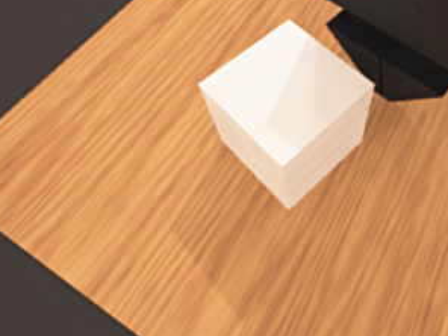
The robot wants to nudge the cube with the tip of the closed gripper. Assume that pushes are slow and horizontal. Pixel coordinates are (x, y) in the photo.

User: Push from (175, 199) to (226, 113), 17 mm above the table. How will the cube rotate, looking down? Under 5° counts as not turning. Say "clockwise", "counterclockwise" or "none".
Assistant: clockwise
